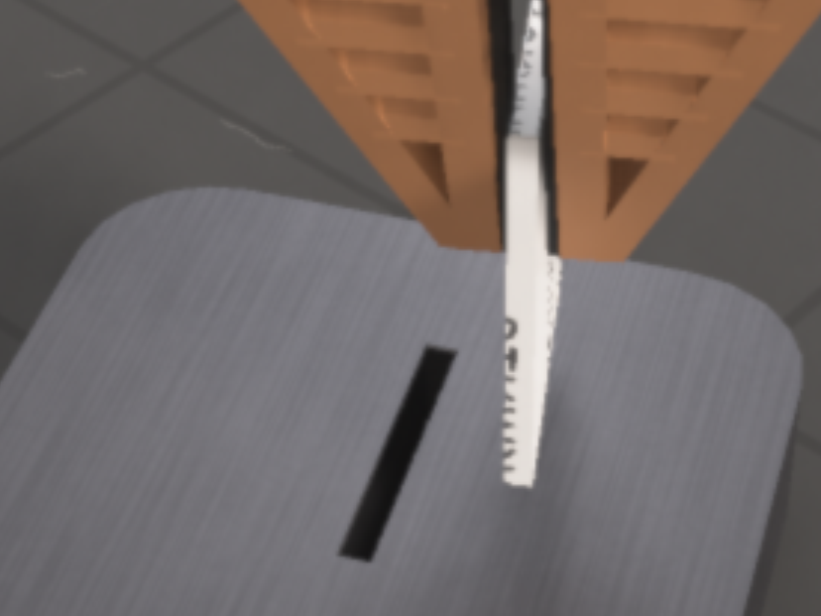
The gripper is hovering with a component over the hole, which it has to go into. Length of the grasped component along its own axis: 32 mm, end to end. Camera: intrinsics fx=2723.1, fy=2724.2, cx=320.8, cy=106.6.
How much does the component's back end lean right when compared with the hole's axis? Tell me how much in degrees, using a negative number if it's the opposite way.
-1
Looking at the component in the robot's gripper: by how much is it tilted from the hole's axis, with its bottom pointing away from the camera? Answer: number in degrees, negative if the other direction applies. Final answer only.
-2
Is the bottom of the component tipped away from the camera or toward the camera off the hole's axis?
Toward
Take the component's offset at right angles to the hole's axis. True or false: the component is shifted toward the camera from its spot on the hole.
False
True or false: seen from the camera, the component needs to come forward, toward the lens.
True
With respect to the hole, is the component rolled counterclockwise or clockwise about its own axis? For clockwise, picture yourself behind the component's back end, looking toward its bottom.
Counterclockwise
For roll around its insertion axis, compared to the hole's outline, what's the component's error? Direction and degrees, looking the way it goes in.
Counterclockwise 9°
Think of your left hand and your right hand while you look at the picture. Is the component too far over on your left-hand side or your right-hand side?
It's too far over on the right-hand side.
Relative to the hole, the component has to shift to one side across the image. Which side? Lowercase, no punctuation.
left
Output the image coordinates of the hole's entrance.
(400, 448)
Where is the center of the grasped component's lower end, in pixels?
(533, 382)
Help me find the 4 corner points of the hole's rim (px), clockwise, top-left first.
(427, 345), (455, 351), (369, 560), (339, 554)
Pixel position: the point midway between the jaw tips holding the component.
(533, 229)
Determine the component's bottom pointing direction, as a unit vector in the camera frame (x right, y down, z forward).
[0.03, 0.82, 0.57]
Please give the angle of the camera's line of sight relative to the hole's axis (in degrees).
46°
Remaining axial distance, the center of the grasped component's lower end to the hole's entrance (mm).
5.6 mm
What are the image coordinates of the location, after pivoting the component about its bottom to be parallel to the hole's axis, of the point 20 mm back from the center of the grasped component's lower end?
(540, 182)
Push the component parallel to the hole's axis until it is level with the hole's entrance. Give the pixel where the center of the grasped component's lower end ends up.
(531, 434)
